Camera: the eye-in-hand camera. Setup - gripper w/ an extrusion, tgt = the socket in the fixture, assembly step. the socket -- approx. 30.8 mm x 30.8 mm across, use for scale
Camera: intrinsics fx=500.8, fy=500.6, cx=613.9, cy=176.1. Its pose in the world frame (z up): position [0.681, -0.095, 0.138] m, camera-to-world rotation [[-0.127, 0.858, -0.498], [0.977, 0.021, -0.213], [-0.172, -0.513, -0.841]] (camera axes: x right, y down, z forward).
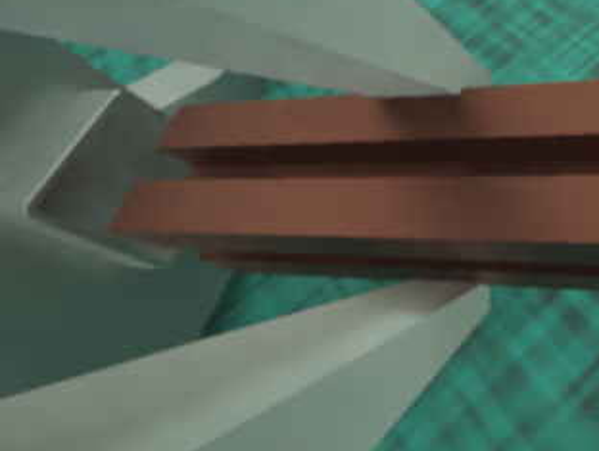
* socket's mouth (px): x=146, y=183
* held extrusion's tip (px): x=211, y=193
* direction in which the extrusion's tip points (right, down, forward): [-0.97, 0.01, 0.26]
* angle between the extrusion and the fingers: 88°
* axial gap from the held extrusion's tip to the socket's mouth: 23 mm
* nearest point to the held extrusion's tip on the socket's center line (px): x=220, y=185
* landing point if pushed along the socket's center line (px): x=136, y=191

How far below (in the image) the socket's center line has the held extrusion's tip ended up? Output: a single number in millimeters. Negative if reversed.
2

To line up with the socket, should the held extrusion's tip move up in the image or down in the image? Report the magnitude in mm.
2 mm up

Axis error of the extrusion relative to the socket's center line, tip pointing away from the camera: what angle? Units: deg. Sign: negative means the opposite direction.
3

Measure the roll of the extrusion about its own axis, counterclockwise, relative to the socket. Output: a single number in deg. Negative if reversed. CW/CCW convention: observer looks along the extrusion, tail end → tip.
4

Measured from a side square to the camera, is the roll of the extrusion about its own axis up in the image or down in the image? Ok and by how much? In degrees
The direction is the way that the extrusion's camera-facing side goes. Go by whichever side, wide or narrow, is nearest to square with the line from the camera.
25° up

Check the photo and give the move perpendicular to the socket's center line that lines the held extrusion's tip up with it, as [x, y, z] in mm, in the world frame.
[-2.8, 0.0, -0.9]

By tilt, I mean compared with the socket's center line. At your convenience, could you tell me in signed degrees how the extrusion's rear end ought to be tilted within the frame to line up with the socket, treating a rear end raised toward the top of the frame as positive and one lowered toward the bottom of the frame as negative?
-2°

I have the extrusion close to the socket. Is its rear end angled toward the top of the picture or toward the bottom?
Top

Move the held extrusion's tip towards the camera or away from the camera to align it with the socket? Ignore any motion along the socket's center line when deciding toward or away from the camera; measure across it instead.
away

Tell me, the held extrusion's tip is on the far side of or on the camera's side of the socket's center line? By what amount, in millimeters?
2 mm to the camera's side

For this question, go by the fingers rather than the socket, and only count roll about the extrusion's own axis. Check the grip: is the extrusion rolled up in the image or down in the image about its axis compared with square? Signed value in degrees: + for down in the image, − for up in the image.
-27

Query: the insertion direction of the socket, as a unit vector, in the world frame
[0.00, -1.00, 0.00]
